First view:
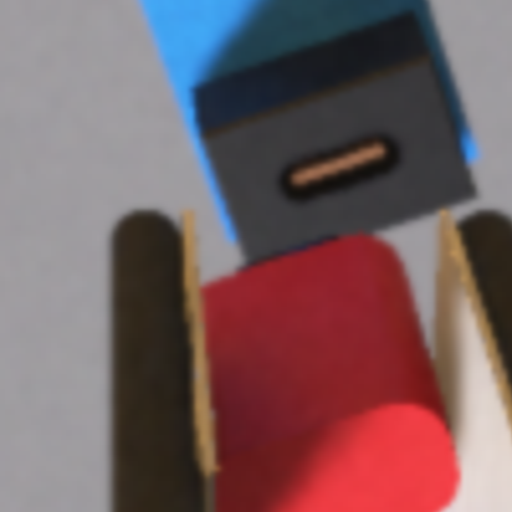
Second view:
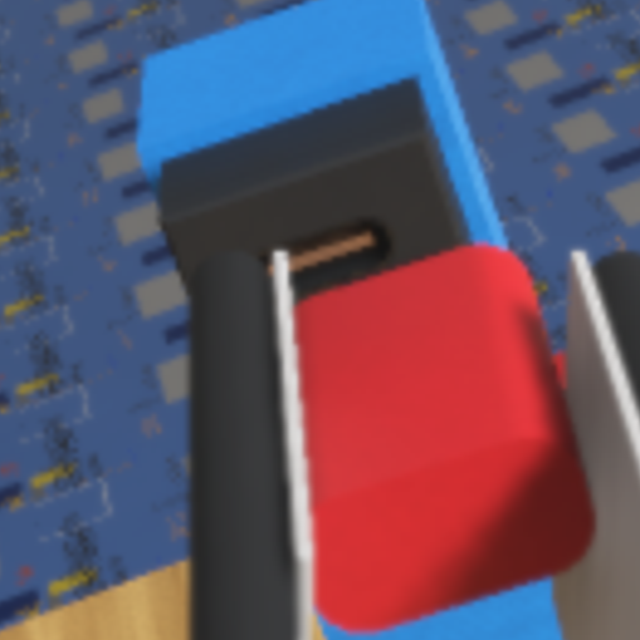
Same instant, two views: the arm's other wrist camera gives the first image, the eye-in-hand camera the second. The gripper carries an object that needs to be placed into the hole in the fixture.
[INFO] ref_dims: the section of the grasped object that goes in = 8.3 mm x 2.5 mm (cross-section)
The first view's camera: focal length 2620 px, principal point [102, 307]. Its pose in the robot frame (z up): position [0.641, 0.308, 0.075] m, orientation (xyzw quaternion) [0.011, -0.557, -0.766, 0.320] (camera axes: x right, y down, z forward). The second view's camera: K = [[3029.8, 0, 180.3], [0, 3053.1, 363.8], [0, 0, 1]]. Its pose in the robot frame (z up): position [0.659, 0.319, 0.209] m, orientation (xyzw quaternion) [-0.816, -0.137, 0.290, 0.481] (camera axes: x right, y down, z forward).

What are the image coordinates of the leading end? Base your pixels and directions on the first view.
[291, 264]

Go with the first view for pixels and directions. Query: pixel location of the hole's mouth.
[339, 168]

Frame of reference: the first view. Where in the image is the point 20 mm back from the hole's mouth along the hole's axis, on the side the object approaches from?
[370, 278]

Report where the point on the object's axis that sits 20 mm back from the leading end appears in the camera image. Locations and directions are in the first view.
[313, 391]

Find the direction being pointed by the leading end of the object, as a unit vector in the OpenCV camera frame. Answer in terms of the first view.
[0.00, -0.40, 0.92]

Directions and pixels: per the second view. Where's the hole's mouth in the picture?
[321, 259]

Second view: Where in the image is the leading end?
[399, 281]

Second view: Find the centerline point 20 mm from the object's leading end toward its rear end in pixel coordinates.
[425, 426]

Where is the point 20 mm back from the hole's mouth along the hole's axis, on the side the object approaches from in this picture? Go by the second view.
[331, 392]

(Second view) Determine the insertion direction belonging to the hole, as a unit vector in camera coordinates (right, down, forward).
[0.02, -0.40, 0.92]

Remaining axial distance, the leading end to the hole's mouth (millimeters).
11 mm

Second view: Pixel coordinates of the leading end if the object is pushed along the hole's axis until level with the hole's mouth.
[391, 215]

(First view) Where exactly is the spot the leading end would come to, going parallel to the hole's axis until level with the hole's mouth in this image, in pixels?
[279, 207]

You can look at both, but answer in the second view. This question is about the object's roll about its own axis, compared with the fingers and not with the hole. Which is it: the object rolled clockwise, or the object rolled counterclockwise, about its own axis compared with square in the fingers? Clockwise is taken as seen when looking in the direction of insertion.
counterclockwise

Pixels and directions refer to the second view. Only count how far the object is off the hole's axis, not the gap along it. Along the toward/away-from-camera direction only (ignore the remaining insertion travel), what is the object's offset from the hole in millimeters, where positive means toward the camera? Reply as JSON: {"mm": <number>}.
{"mm": 2}

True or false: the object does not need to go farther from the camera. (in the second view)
False

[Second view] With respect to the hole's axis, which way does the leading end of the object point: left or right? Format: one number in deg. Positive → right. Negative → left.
-1

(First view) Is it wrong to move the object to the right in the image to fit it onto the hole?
No

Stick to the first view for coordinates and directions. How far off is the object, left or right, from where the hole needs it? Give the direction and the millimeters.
5 mm left
